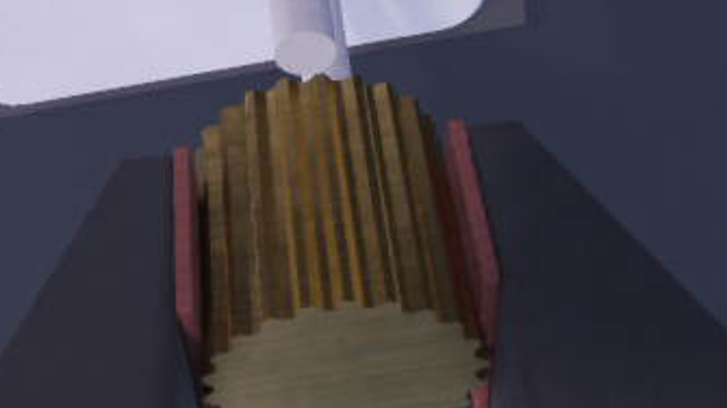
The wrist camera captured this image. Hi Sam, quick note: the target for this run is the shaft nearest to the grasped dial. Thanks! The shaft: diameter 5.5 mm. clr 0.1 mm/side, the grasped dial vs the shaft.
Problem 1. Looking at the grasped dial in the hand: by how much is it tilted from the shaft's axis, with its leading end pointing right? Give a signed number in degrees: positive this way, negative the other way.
0.0
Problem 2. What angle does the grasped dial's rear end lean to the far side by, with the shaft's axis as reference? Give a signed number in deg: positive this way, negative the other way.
0.0
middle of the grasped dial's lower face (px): (317, 157)
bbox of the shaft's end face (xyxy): [274, 31, 336, 74]
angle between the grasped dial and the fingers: 0.0°
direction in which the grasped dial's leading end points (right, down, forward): [-0.05, -0.68, 0.74]
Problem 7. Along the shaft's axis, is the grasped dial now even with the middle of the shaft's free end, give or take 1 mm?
no
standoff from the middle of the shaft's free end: 11.5 mm
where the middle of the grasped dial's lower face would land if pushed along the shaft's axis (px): (305, 53)
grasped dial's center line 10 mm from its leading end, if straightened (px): (330, 261)
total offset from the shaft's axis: 0.0 mm
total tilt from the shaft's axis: 0.0°
